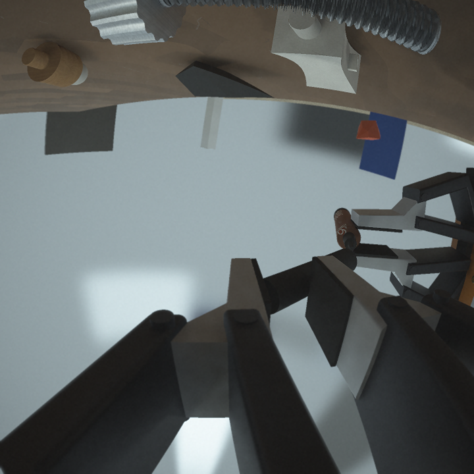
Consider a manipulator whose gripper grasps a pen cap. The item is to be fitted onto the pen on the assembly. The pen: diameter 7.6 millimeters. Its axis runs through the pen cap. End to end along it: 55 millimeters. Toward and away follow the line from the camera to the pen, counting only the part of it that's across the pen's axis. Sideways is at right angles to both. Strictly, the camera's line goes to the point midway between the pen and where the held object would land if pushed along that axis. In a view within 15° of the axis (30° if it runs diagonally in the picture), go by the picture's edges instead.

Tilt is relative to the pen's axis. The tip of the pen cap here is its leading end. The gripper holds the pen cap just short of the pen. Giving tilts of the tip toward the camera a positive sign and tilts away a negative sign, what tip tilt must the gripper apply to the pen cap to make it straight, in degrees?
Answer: +12.6°
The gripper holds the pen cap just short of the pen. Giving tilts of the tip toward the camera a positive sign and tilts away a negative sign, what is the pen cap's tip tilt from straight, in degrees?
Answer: -12.6°
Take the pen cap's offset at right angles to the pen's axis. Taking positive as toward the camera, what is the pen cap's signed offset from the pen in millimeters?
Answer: -2 mm
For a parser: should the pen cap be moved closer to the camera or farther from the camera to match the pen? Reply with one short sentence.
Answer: It should be moved closer to the camera.
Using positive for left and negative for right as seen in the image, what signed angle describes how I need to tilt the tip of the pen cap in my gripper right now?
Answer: 28.3°
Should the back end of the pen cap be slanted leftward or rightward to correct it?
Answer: It should be slanted rightward.
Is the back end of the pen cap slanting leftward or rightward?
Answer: It slants leftward.
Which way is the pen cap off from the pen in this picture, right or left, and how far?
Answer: Left, 4 mm
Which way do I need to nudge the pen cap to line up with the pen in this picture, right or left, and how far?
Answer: Right, 4 mm
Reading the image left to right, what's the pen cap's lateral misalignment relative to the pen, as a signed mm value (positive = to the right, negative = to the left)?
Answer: -4 mm
